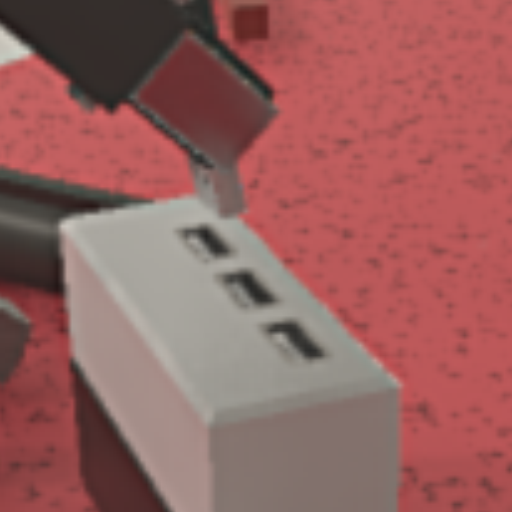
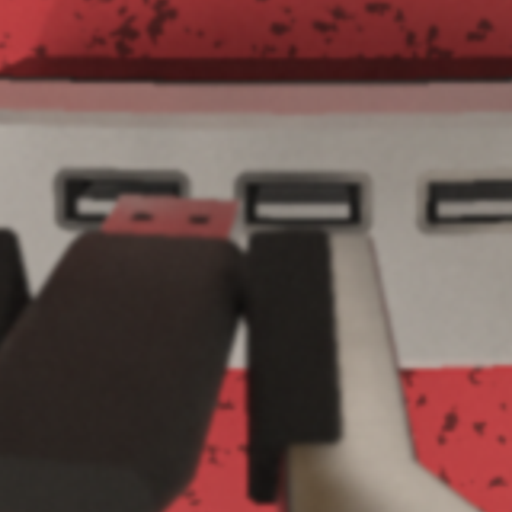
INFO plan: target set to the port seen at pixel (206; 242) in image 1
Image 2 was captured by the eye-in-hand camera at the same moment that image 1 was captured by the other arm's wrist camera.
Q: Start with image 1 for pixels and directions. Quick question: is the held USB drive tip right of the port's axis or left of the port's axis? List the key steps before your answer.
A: Tip at [222, 205], port at [206, 242]
Gap along the axis ≈ 9.0 mm
Pushed straight in, it lands at [224, 258]
Its miss has a component of 17.0 px right
Scale that way ≈ 6.3 px/mm
Offset = 17.0 / 6.3 = 2.7 mm
Final answer: Right

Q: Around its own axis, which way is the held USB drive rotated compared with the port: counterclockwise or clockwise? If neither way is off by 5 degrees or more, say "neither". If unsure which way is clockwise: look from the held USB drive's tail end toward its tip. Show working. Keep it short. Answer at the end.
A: Across its tip, its midline runs from [208, 209] to [235, 200]
Matched to the port, that would run from [208, 209] to [235, 200]
So it's rolled about 0°
Final answer: neither

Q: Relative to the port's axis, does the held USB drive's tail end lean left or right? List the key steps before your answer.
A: Tip at [222, 205]
10 mm back along its center line: [208, 144]
If it were straight, that would be at [219, 143]
The difference has a component of 11.3 px left
At about 6.62 px/mm, that's 11.3 / 6.62 = 1.7 mm
Its tail end leans asin(1.7 / 10) = 10° that way, so its tip points right
Final answer: Left

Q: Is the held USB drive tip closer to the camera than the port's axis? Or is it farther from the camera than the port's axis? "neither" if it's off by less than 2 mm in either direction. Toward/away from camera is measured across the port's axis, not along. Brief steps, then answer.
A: Image 1: tip at [222, 205], port at [206, 242]
Image 2: tip at [181, 218], port at [121, 201]
Let g be the gap along the axis, d the offset away from image 1's camera, and s the offset to the right in image 1
s ≈ 2.7 mm
In image 1 it looks 5.5 mm out along the axis: 0.91 g + 0.4 d = 5.5
In image 2 it looks 5.7 mm across the axis (right is positive): -0.97 d - 0.24 s = 5.7
Solving: g = 8.9 mm, d = -6.5 mm
Final answer: Closer
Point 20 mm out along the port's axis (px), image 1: [201, 122]
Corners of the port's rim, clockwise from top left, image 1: [180, 231], [207, 226], [233, 254], [205, 259]
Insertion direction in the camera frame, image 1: [0.05, 0.84, 0.55]
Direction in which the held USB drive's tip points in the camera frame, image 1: [0.22, 0.83, 0.52]
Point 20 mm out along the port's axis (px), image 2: [90, 247]
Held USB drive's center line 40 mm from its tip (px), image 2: [84, 427]
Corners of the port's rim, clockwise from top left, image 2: [64, 177], [180, 180], [180, 224], [64, 220]
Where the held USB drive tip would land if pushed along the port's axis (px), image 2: [189, 198]

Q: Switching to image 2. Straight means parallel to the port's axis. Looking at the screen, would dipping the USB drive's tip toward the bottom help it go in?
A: Yes

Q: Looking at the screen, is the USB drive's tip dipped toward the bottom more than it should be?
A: No

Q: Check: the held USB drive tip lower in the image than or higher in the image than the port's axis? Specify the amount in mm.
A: Higher, 0.4 mm
